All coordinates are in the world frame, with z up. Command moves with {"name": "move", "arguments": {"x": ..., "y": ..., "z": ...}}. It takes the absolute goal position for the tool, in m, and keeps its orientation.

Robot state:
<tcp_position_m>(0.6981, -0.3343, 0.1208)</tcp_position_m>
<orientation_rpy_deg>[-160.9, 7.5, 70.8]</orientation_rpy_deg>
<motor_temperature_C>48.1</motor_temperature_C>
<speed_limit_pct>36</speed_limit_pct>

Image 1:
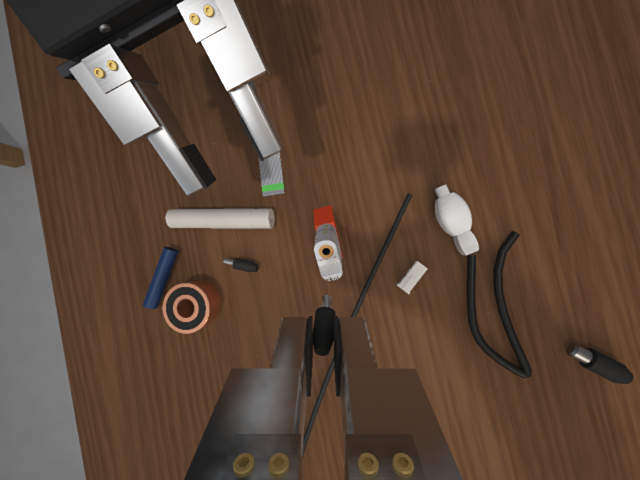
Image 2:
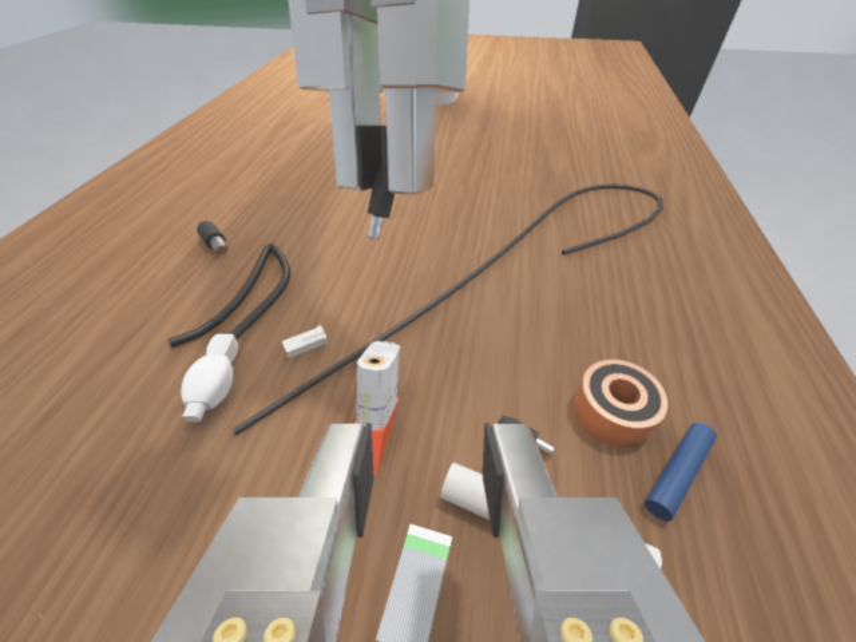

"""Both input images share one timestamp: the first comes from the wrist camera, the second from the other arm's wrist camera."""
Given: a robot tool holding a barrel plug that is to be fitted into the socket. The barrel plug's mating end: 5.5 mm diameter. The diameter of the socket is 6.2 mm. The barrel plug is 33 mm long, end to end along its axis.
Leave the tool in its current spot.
{"name": "move", "arguments": {"x": 0.6981, "y": -0.3343, "z": 0.1208}}
